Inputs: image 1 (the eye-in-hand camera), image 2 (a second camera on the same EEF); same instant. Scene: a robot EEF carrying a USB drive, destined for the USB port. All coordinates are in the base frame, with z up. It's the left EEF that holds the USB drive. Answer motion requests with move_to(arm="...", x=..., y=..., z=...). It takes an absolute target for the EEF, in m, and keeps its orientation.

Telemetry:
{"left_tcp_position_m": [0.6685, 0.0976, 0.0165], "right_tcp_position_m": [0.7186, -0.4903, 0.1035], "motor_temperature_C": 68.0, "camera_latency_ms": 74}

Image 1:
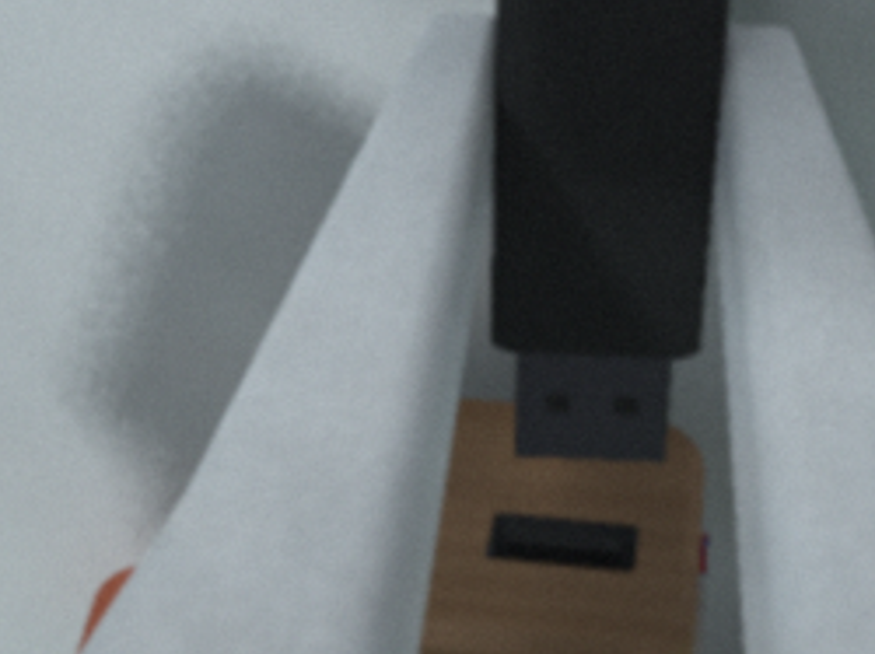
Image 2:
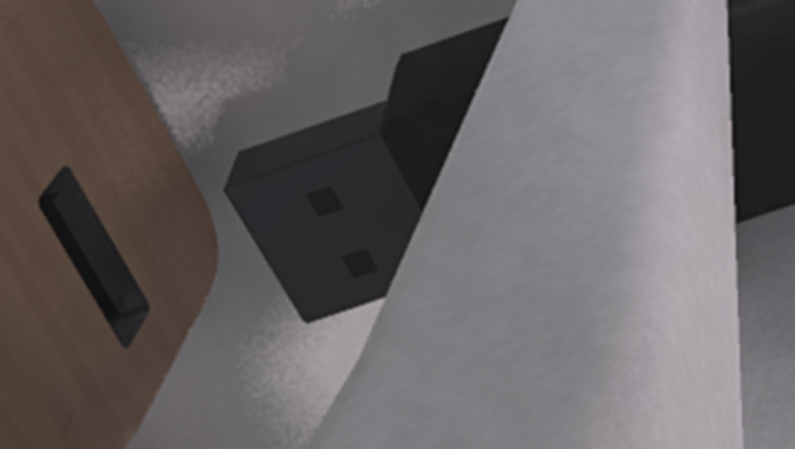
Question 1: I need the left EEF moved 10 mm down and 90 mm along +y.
move_to(arm="left", x=0.6685, y=0.1876, z=0.0065)
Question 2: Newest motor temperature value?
68.0 C
